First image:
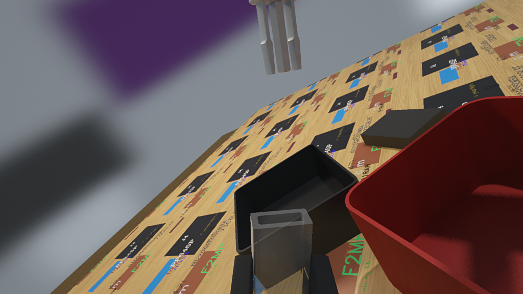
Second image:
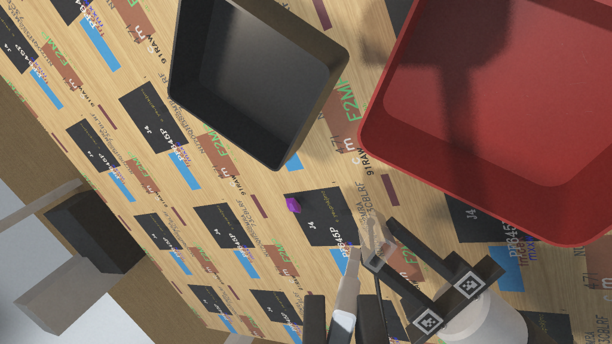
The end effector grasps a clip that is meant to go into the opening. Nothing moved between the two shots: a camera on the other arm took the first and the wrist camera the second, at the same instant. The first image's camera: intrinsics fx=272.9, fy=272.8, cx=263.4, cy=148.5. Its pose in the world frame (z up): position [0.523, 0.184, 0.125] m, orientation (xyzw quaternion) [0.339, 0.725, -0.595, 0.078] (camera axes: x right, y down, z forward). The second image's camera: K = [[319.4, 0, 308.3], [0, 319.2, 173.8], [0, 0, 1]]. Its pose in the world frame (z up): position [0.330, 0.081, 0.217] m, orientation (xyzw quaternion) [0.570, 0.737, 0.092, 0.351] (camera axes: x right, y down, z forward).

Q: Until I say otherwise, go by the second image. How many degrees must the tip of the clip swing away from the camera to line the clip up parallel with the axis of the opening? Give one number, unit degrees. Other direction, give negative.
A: 2.5

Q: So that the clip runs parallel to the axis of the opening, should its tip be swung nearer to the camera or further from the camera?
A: Further

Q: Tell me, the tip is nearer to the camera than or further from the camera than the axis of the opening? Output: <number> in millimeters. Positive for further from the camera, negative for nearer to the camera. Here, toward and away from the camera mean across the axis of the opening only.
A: -26.5

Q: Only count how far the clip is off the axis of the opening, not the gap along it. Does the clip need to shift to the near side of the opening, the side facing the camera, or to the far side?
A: far
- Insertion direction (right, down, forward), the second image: [0.09, -0.20, 0.98]
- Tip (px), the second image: [352, 261]

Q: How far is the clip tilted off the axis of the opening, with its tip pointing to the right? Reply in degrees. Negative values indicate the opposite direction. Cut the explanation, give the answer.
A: 8.5
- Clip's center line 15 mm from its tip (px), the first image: [279, 36]

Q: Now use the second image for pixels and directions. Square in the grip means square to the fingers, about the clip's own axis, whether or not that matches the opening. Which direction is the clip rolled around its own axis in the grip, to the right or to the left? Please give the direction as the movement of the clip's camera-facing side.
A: Right
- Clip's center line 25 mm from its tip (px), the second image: [347, 292]
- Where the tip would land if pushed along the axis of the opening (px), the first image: [283, 184]
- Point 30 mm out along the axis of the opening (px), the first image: [281, 149]

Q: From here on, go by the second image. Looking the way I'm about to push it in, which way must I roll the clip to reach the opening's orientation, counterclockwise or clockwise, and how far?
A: Clockwise, 22.2°.

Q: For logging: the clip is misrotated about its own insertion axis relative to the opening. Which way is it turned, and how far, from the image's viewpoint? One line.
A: counterclockwise 22.2 degrees
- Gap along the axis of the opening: 55.8 mm
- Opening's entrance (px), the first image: [280, 218]
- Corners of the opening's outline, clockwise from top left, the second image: [384, 242], [392, 247], [376, 268], [368, 263]
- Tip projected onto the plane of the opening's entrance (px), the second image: [349, 222]
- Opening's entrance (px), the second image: [380, 255]

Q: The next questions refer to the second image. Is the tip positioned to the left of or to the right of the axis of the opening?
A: Left

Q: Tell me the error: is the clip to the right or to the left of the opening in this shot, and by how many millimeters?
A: To the left, 16.0 millimeters
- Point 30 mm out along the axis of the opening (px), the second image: [386, 278]
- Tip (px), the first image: [284, 72]
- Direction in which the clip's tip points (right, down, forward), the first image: [0.16, 0.95, 0.28]
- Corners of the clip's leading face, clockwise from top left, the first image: [266, 75], [295, 69], [302, 69], [272, 74]
